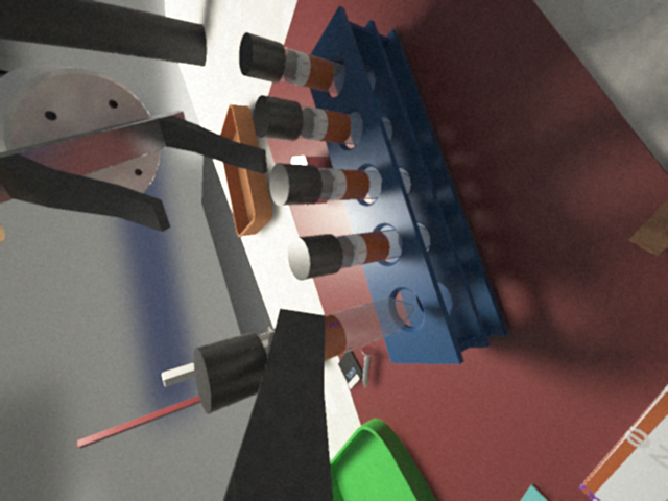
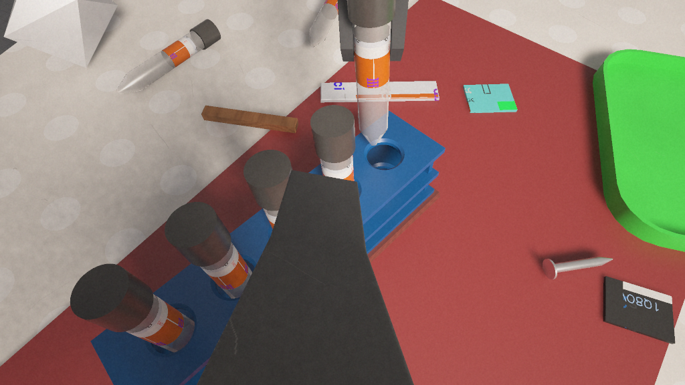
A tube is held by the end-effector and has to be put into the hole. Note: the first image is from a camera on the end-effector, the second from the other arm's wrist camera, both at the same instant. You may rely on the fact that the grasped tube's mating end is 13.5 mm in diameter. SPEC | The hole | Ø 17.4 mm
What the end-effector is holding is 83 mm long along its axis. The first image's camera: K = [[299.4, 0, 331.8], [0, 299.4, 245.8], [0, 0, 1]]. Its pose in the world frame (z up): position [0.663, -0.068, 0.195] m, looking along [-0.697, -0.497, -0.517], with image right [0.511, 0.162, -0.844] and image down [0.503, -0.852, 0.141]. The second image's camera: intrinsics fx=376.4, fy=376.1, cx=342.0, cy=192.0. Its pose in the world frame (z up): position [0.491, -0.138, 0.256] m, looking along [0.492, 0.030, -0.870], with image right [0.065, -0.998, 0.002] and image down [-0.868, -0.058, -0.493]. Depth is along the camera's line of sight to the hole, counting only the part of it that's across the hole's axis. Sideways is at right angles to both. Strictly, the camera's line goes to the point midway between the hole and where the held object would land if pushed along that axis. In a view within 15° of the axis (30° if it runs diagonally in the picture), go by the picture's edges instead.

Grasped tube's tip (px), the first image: (411, 307)
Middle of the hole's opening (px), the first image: (405, 309)
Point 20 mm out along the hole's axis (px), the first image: (372, 321)
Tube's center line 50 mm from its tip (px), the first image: (311, 342)
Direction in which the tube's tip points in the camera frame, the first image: [0.79, -0.10, 0.60]
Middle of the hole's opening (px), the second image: (384, 153)
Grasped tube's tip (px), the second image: (373, 143)
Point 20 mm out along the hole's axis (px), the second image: (385, 125)
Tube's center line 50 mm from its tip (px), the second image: (372, 58)
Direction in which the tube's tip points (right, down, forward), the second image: [0.08, 0.55, 0.83]
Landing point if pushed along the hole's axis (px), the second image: (373, 147)
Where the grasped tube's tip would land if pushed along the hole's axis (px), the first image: (416, 305)

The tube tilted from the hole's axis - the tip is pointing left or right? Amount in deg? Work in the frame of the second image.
Right, 1°

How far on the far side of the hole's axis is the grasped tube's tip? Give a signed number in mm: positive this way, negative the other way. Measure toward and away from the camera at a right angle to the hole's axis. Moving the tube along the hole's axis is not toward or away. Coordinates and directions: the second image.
3.8

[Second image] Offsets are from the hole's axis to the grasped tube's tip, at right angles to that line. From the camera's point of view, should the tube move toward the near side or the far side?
Toward the near side.

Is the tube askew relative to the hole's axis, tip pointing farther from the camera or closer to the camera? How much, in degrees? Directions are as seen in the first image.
Farther, 1°

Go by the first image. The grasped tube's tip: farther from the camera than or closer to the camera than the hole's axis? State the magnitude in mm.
Closer, 6.6 mm

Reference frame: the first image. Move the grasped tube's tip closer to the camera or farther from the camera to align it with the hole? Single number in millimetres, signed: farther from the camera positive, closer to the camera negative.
6.6
